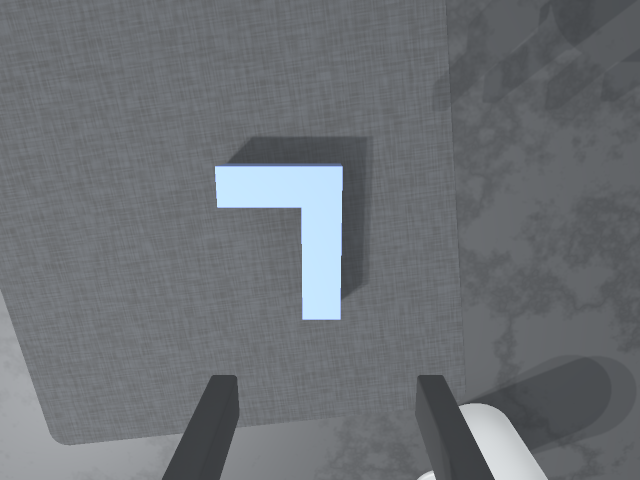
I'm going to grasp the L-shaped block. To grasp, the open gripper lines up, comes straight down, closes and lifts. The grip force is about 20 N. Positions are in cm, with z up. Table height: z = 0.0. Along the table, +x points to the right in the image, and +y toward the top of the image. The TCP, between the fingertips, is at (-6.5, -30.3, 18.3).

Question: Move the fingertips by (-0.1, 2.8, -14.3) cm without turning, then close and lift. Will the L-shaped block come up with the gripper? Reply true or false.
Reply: false

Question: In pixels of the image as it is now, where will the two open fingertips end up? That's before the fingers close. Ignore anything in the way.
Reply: (280, 224) and (369, 224)
